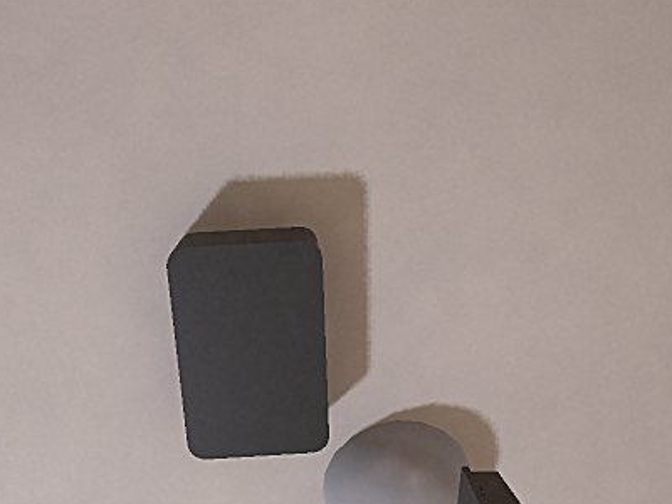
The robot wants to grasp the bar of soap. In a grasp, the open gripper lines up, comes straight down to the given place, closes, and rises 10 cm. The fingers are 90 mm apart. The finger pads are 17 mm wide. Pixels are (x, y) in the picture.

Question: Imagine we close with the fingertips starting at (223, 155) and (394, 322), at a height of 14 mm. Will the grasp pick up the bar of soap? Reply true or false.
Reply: false
